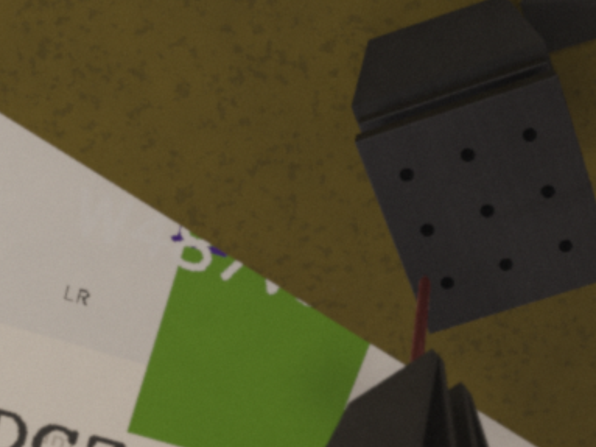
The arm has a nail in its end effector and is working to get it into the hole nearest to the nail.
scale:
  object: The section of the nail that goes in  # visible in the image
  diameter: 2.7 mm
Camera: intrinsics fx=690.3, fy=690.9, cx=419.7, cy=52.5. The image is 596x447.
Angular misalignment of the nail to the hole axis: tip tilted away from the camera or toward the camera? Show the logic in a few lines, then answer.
If it were straight, the nail would be seen about 32° from end-on
It's seen about 26° from end-on
Its back end leans 32 - 26 = 6° toward the camera, so its tip points away from the camera
So: away
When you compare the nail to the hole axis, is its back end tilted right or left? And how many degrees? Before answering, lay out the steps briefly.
Tip at (425, 275)
30 mm back along its center line: (418, 343)
If it were straight, that would be at (429, 358)
The difference has a component of 9.9 px left
At about 5.01 px/mm, that's 9.9 / 5.01 = 2.0 mm
Its back end leans asin(2.0 / 30) = 4° that way, so its tip points right
So: left, 4°
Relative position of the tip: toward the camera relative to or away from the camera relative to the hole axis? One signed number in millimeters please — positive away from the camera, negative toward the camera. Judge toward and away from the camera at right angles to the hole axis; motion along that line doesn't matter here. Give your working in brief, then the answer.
Tip at (425, 275), hole at (427, 230)
Gap along the axis ≈ 21.2 mm
Pushed straight in, it lands at (423, 232)
Its miss has a component of 2.4 px away from the camera
Scale that way ≈ 3.35 px/mm
Offset = 2.4 / 3.35 = 0.7 mm
So: 0.7
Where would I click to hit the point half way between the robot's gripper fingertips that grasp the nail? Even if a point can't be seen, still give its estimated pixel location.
(410, 398)
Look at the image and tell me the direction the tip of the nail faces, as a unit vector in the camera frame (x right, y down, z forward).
[0.05, -0.13, 0.99]
